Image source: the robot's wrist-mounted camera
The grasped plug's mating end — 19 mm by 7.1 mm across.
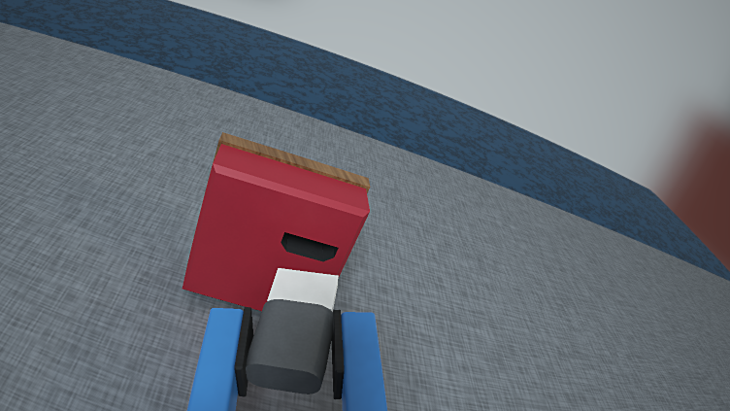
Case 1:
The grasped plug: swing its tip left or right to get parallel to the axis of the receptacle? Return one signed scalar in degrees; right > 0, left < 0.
-9
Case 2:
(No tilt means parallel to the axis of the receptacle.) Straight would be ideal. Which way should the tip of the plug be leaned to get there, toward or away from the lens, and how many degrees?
Away from the lens, 4°
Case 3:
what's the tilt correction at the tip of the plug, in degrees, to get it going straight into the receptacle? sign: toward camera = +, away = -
-4°
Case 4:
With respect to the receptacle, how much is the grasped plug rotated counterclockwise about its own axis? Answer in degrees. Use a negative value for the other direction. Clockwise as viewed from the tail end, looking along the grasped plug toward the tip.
+17
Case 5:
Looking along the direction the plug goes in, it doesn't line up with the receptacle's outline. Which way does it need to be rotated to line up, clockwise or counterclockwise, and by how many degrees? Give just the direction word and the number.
clockwise 17
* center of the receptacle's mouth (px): (308, 248)
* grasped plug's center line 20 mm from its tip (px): (295, 326)
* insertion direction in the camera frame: [-0.03, -0.50, 0.87]
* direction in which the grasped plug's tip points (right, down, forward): [0.13, -0.54, 0.83]
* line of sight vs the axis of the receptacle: 36°
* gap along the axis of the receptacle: 17 mm
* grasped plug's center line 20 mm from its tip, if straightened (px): (307, 324)
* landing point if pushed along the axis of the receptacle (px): (308, 248)
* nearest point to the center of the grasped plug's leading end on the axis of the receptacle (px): (307, 279)
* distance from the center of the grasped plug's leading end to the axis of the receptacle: 0 mm
